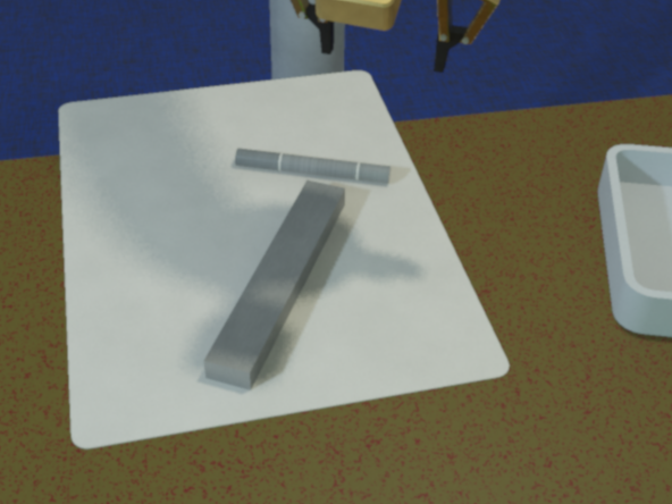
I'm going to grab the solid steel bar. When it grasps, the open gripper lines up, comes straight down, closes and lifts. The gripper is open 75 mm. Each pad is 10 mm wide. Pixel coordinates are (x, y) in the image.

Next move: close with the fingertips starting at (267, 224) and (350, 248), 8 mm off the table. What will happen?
It swings in the fingers, since they grip too far from its center of mass.
